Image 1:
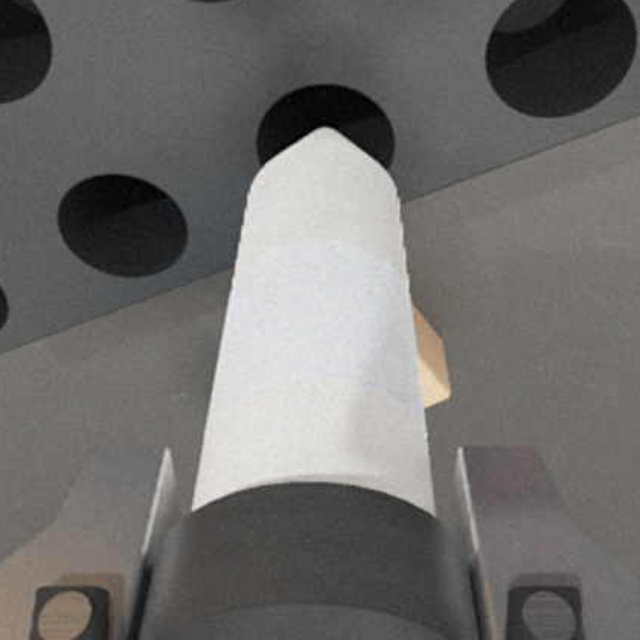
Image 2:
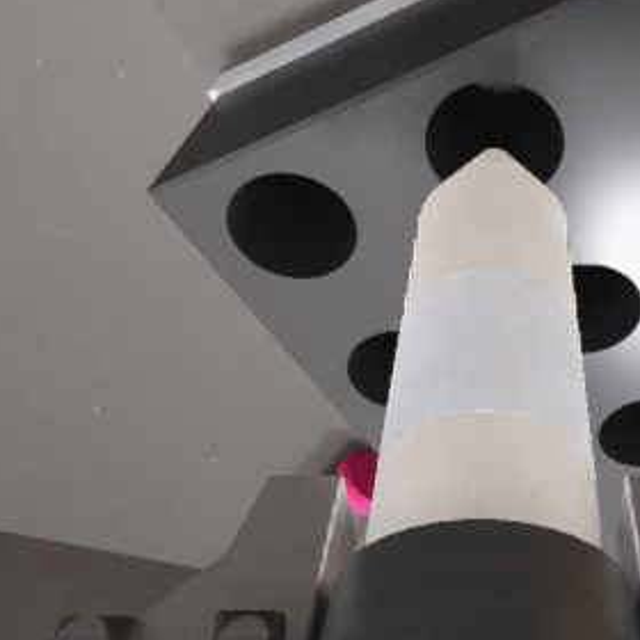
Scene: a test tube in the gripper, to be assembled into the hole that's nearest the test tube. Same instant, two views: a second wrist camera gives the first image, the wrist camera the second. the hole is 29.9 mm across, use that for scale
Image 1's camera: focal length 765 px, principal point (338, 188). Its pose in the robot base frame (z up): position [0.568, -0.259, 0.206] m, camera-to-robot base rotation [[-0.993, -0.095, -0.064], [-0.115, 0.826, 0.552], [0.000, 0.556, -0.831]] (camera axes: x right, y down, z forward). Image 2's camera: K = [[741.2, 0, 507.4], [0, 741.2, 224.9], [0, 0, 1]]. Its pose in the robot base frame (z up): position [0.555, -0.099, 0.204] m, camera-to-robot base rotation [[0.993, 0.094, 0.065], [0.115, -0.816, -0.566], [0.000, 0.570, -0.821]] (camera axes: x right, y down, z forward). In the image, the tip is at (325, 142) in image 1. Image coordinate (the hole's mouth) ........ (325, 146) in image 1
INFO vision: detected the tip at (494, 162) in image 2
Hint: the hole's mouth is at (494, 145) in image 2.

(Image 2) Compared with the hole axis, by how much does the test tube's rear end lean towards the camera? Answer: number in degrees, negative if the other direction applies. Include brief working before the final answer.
If it were straight, the test tube would be seen about 30° from end-on
It's seen about 31° from end-on
Its rear end leans 31 - 30 = 1° further from the camera, so its tip points nearer to the camera
=> -1
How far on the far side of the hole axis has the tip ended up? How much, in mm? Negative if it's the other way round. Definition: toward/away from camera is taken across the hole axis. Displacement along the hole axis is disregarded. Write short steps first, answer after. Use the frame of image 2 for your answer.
Image 2: tip at (494, 162), hole at (494, 145)
Image 1: tip at (325, 142), hole at (325, 146)
Let g be the gap along the axis, d the offset away from image 2's camera, and s the offset to the right in image 2
s ≈ 0.1 mm
In image 2 it looks 3.7 mm out along the axis: 0.48 g + 0.88 d = 3.7
In image 1 it looks -0.8 mm out along the axis: 0.51 g - 0.86 d = -0.8
Solving: g = 2.9 mm, d = 2.6 mm
=> 2.6
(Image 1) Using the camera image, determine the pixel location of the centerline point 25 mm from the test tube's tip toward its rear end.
(323, 210)
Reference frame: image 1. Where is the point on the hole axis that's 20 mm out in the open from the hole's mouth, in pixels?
(324, 199)
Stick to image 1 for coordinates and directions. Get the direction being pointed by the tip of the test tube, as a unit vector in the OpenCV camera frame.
[0.00, -0.54, 0.84]
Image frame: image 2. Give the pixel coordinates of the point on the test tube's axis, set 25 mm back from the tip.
(492, 231)
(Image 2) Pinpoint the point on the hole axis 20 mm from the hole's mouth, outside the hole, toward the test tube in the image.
(493, 195)
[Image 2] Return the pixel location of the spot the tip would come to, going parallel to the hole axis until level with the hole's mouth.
(494, 155)
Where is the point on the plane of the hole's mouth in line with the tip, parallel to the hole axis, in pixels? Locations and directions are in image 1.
(325, 135)
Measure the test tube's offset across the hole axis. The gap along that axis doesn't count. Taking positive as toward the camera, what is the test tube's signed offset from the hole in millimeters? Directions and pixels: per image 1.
+2.6 mm
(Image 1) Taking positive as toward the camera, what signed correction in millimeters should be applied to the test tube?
-2.6 mm
